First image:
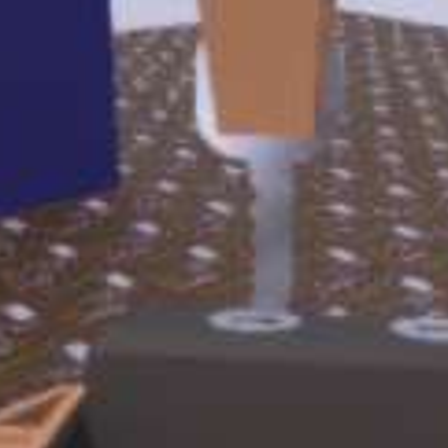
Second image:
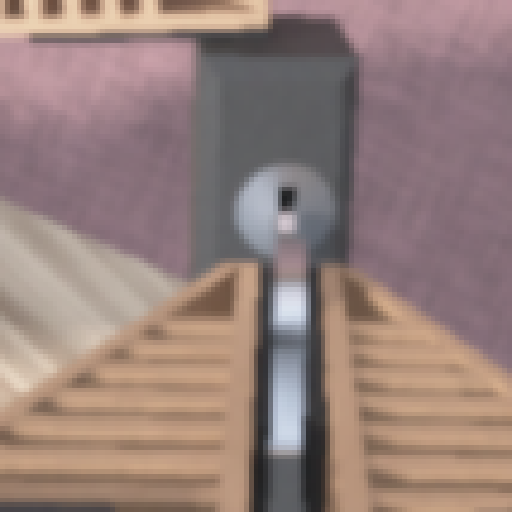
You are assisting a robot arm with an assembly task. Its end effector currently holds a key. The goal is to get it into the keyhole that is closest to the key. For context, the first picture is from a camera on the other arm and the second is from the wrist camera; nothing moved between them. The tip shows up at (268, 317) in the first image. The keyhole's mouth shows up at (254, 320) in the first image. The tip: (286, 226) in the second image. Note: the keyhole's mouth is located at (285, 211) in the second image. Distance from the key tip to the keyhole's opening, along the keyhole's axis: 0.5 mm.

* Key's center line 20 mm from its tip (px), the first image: (270, 172)
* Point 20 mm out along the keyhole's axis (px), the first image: (259, 173)
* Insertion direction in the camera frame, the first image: [-0.04, 1.00, 0.06]
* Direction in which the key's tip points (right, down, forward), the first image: [-0.03, 0.99, 0.16]
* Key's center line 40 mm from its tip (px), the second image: (287, 384)
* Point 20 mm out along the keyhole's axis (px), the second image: (304, 278)
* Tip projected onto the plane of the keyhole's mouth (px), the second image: (285, 224)
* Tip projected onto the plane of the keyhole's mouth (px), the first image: (268, 320)
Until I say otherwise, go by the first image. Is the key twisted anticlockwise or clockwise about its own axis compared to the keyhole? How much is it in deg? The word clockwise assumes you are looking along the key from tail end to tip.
0.0°
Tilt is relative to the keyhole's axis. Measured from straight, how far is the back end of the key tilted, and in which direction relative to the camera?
5.6°, toward the camera
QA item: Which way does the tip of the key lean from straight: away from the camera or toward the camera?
The tip leans 5.6° away from the camera.
